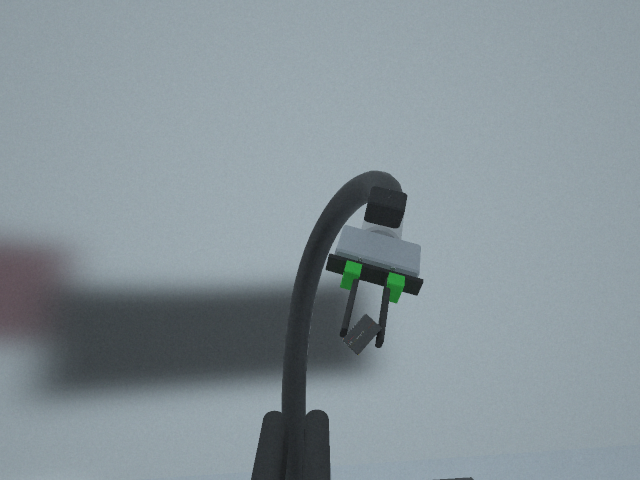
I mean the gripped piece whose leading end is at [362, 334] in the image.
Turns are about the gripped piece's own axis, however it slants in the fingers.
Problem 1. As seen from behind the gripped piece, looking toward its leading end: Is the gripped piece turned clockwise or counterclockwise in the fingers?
counterclockwise
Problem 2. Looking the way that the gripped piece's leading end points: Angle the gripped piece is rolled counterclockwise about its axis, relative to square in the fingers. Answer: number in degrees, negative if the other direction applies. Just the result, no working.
26.9
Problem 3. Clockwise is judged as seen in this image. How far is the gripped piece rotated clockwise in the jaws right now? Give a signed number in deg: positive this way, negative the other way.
26.9
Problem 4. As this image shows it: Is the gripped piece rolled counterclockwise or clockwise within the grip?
clockwise
